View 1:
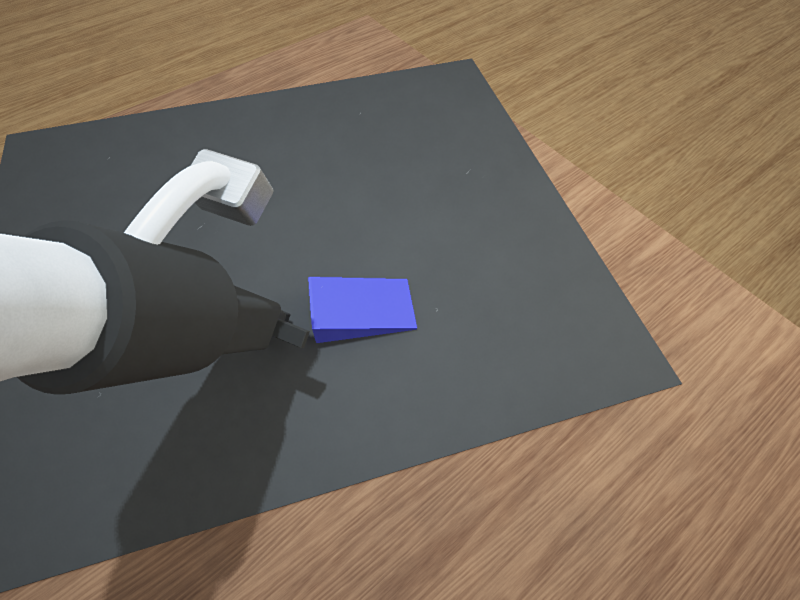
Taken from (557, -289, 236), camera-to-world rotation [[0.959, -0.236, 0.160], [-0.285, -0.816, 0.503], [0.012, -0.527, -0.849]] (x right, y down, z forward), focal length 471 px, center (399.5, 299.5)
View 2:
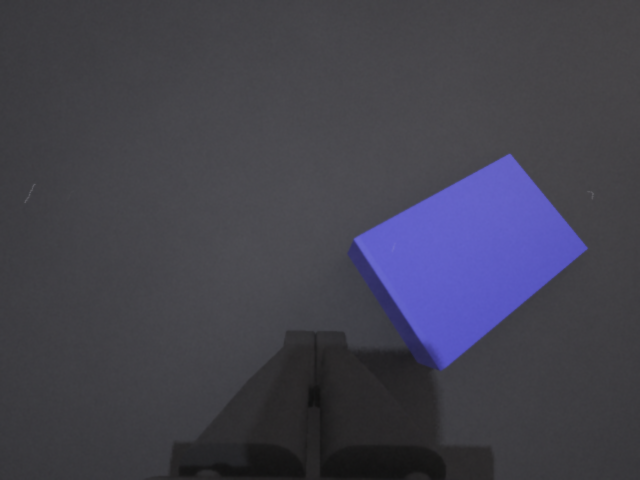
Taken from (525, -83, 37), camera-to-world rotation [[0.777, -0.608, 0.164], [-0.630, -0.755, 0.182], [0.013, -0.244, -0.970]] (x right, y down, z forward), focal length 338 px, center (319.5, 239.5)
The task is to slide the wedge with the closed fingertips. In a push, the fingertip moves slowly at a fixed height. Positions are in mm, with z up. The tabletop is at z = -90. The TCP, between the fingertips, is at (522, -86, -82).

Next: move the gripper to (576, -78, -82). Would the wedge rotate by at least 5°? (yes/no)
yes

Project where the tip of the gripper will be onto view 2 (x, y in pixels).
(414, 226)
